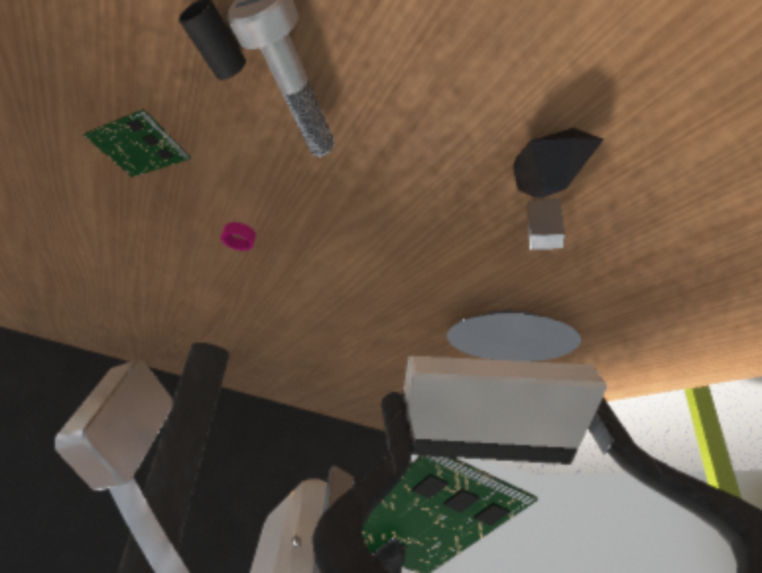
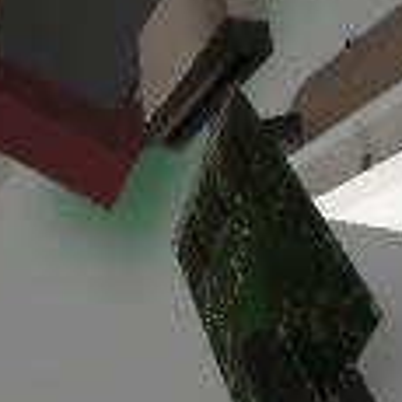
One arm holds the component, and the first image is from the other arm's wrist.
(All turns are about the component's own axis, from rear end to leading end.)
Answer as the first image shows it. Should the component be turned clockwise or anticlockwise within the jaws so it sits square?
clockwise
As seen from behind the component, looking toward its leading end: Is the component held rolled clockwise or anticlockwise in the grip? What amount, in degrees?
clockwise, 9°
